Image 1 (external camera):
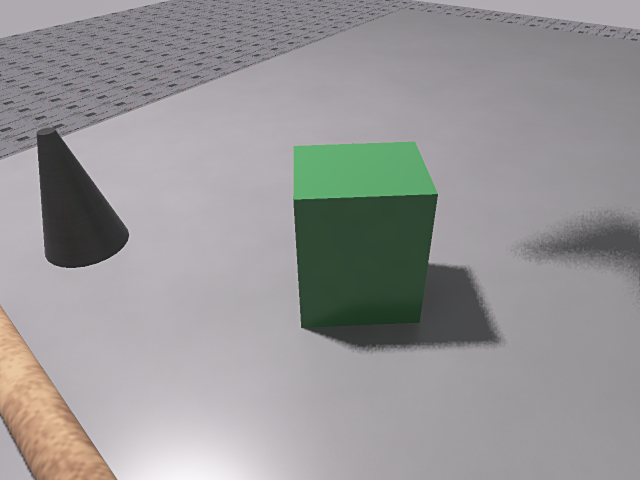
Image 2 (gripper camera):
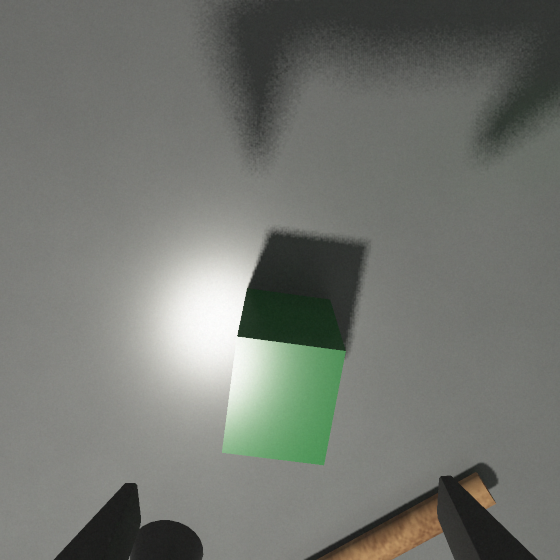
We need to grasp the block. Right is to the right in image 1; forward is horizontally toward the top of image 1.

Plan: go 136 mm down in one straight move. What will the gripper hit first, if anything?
Nothing
